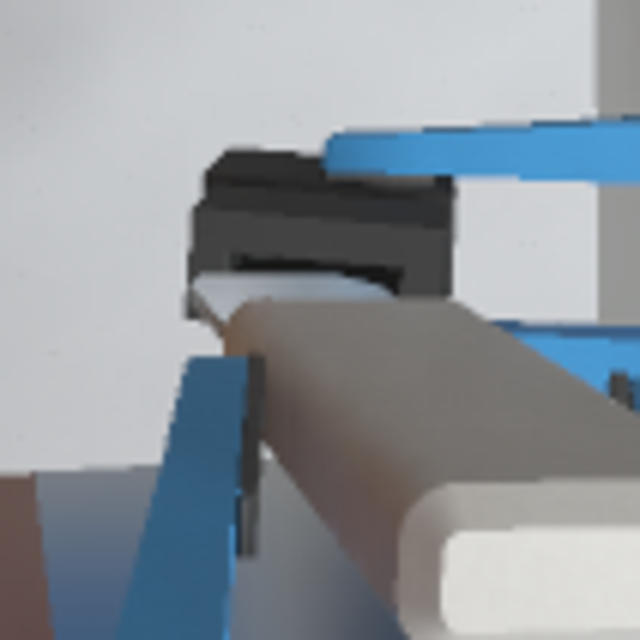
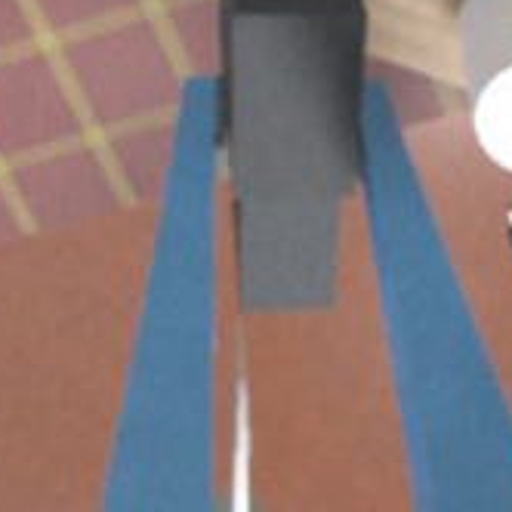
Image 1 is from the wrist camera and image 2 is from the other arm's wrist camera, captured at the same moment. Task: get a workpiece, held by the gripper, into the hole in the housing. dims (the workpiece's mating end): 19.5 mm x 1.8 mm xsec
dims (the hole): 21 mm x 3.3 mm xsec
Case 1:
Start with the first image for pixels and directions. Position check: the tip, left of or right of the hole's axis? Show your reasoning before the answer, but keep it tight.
Tip at x=268, y=279, hole at x=314, y=275
Gap along the axis ≈ 31.2 mm
Pushed straight in, it lands at x=292, y=231
Its miss has a component of 21.4 px left
Scale that way ≈ 8.16 px/mm
Offset = 21.4 / 8.16 = 2.6 mm
Final answer: left
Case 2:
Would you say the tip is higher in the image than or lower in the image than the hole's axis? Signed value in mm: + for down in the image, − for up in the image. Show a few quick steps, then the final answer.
Tip at x=268, y=279, hole at x=314, y=275
Gap along the axis ≈ 31.2 mm
Pushed straight in, it lands at x=292, y=231
Its miss has a component of 43.1 px up in the image
Scale that way ≈ 8.36 px/mm
Offset = 43.1 / 8.36 = 5.2 mm
Final answer: -5.2
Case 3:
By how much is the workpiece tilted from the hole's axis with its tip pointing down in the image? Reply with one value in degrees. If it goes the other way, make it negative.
0
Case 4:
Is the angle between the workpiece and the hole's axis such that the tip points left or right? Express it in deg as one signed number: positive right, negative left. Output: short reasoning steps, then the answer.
Tip at x=268, y=279
50 mm back along its center line: x=394, y=391
If it were straight, that would be at x=208, y=397
The difference has a component of 183.4 px right
At about 12.62 px/mm, that's 183.4 / 12.62 = 14.5 mm
Its tail end leans asin(14.5 / 50) = 17° that way, so its tip points left
Final answer: -17
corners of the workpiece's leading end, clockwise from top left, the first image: x=201, y=274, x=335, y=275, x=335, y=283, x=200, y=283
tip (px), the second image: x=240, y=348
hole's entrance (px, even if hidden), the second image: x=275, y=223
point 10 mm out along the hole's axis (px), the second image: x=274, y=270
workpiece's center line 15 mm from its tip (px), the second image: x=239, y=431
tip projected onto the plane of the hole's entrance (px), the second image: x=243, y=209
